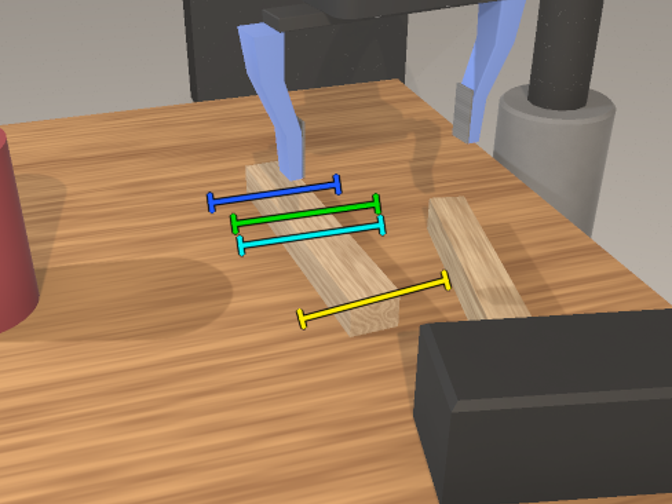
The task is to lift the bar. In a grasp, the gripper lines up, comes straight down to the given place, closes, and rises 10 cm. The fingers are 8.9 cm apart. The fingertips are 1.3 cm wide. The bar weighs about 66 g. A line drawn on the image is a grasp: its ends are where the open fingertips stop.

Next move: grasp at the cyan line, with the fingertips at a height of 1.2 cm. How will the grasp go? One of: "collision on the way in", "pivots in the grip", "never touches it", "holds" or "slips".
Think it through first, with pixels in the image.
Open fingertips: [240, 245] and [381, 225]
Way in: clear.
The fingers overlap it by 1.0 cm from their tips.
Width at the pads: 2.8 cm
Once gripped, the pads press on it about 5° from head-on.
Weight: about 66 g
Center of mass: [312, 236], 0.1 cm horizontally from the middle of where it's gripped
The pads can hold that.
Answer: holds
